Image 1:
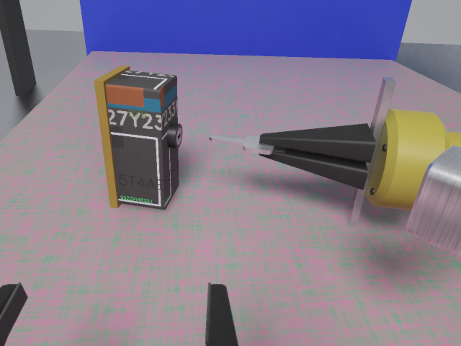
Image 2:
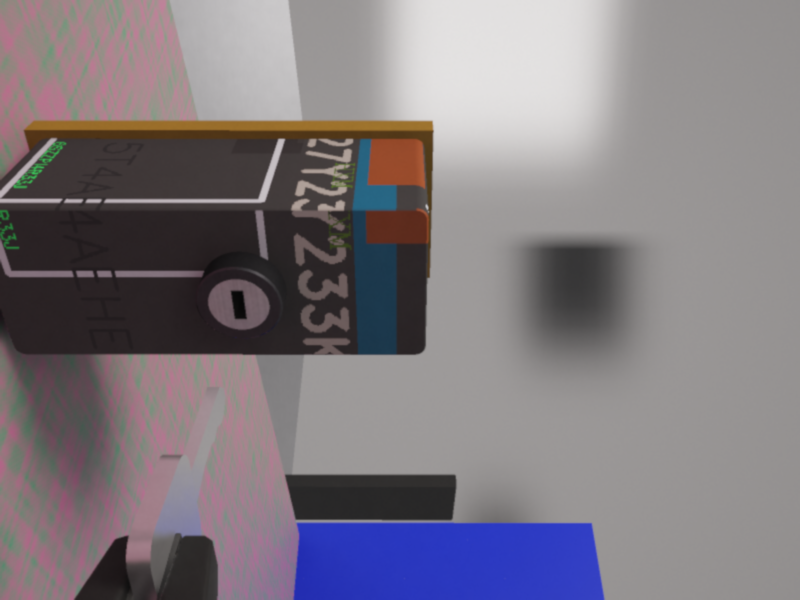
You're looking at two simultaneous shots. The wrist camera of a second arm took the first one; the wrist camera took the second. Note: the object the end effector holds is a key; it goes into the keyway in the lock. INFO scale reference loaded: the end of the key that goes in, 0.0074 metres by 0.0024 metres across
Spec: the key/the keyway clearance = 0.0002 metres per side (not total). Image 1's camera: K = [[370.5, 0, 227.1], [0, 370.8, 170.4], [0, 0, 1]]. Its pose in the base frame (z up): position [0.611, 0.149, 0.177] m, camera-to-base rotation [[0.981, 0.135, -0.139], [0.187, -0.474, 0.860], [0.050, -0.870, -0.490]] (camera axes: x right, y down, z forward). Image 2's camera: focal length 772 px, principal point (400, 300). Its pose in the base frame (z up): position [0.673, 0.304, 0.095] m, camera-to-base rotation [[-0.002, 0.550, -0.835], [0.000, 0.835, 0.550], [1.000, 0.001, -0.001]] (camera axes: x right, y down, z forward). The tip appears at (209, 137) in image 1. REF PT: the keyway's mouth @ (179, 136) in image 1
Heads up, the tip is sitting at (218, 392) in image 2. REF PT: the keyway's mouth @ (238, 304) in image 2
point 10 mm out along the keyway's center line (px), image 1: (191, 137)
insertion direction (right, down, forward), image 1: [-0.98, -0.13, 0.13]
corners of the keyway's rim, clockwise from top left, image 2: (230, 290), (243, 290), (247, 319), (234, 319)
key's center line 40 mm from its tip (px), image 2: (166, 550)
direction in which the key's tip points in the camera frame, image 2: [0.01, -0.51, 0.86]
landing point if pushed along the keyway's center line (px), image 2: (238, 326)
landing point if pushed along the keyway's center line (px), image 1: (181, 134)

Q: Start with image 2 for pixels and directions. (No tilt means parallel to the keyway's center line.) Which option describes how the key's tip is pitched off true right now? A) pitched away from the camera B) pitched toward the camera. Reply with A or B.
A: A

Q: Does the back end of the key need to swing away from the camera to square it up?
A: Yes

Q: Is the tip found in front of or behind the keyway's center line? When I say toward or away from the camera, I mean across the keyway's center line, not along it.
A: behind

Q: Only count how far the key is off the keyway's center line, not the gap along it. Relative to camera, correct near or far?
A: Near

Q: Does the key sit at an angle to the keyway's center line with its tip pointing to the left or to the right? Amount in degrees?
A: right, 1 deg

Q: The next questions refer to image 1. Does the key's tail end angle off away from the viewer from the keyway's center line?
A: no

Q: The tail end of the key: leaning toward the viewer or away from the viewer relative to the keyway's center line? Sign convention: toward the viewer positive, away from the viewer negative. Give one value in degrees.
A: 3
